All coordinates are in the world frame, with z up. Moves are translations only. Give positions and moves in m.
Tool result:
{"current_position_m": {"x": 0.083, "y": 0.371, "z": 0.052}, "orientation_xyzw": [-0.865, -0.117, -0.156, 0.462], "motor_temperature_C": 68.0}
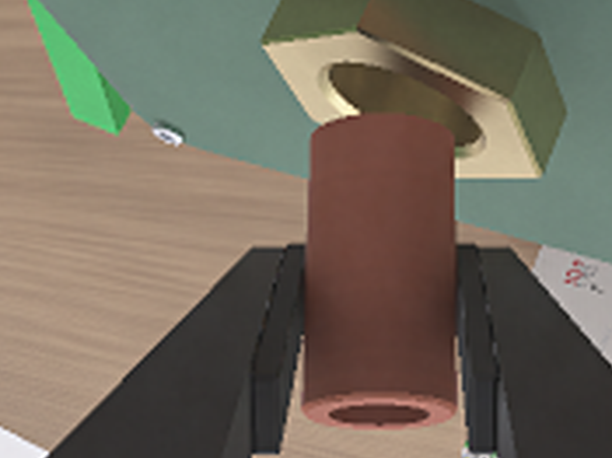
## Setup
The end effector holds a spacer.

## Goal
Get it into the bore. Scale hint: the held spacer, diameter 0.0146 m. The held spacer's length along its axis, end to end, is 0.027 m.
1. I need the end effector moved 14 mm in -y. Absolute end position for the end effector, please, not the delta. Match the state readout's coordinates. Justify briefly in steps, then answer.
Now at {"x": 0.083, "y": 0.371, "z": 0.052}
Move by {"x": 0.000, "y": -0.014, "z": 0.000}
x: 0.083 + 0.000 = 0.083
y: 0.371 - 0.014 = 0.357
z: 0.052 + 0.000 = 0.052
Answer: {"x": 0.083, "y": 0.357, "z": 0.052}
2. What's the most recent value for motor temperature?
68.0 C
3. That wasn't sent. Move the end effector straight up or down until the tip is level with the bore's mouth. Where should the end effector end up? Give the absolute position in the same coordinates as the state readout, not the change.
{"x": 0.083, "y": 0.371, "z": 0.048}
